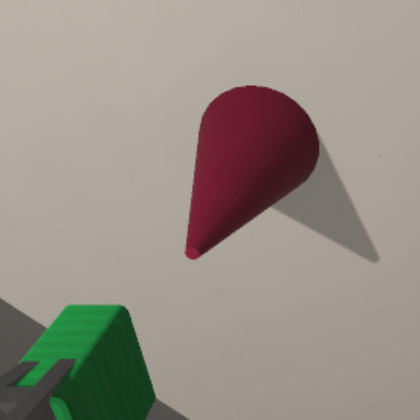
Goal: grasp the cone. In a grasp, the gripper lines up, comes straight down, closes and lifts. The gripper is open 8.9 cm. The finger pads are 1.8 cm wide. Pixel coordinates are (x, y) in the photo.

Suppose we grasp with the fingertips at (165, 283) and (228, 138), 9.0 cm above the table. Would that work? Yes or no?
Yes
